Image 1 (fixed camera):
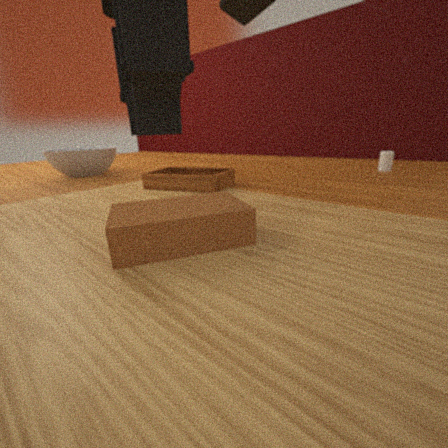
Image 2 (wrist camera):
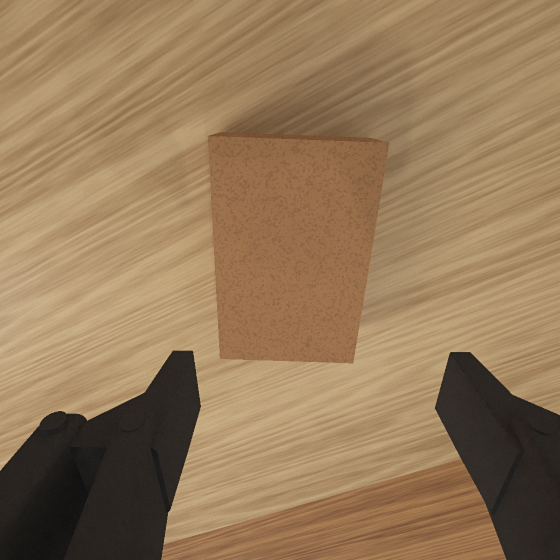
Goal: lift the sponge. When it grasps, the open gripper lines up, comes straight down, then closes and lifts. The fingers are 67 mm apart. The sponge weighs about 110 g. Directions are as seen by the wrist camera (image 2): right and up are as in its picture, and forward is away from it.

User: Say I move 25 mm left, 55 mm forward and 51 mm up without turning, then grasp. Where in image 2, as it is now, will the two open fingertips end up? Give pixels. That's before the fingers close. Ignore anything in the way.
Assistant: [170, 225] and [324, 225]

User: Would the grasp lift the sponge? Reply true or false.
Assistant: false

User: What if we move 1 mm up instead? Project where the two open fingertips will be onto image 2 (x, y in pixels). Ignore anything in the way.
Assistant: [197, 376] and [441, 378]

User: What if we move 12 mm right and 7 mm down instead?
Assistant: [240, 407] and [484, 408]
